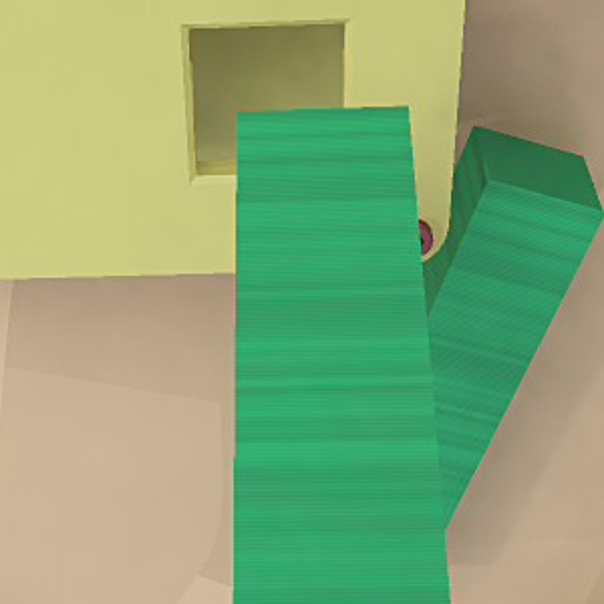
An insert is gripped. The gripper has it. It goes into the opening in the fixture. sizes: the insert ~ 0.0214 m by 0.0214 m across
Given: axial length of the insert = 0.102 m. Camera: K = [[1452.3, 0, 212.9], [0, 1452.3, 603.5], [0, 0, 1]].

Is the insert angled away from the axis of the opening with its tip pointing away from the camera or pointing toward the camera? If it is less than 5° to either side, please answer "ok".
Toward

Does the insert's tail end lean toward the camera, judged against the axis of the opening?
No

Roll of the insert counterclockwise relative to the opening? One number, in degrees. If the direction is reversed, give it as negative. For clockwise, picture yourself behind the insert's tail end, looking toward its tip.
0

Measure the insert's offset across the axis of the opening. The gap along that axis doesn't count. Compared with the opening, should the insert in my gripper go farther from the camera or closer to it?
It should go farther from the camera.

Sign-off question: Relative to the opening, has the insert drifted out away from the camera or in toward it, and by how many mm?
In toward the camera, 2.3 mm

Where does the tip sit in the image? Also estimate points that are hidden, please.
[321, 172]

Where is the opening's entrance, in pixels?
[268, 105]

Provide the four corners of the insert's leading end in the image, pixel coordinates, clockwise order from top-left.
[240, 111], [404, 106], [394, 228], [245, 231]

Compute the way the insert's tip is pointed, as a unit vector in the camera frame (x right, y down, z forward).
[0.01, -0.85, 0.52]

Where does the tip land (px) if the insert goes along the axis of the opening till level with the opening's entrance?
[315, 86]
